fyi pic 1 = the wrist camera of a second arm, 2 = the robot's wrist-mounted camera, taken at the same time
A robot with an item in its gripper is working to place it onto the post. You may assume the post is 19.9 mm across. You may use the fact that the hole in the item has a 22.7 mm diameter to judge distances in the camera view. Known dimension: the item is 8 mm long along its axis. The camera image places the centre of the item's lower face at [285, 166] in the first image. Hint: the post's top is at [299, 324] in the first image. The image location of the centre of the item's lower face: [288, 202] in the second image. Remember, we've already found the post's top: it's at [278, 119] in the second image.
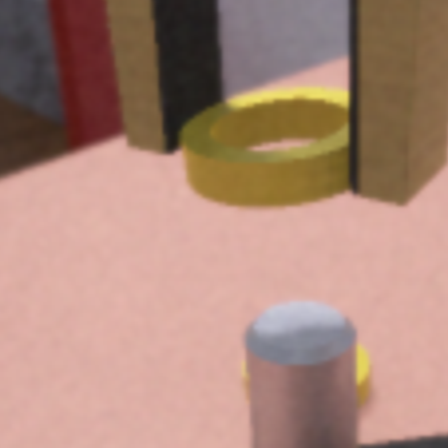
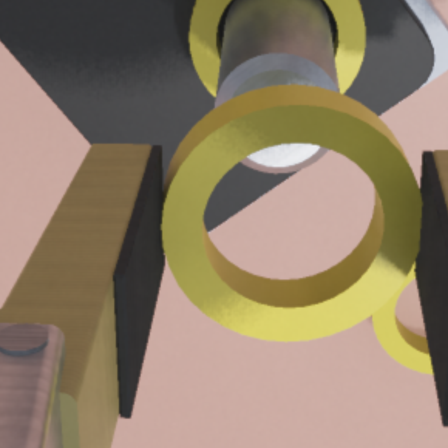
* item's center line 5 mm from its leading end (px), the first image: [282, 138]
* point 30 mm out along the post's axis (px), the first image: [291, 169]
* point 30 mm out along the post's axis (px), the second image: [279, 201]
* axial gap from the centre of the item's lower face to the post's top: 30.2 mm
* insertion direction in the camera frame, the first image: [0.05, 0.87, 0.50]
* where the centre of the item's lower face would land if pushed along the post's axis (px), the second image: [285, 119]
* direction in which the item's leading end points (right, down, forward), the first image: [0.12, 0.88, 0.47]
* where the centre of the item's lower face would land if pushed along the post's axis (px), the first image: [293, 322]
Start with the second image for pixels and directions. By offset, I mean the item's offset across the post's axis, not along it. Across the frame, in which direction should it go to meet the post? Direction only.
left
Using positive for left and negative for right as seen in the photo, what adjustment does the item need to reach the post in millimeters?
+1.2 mm
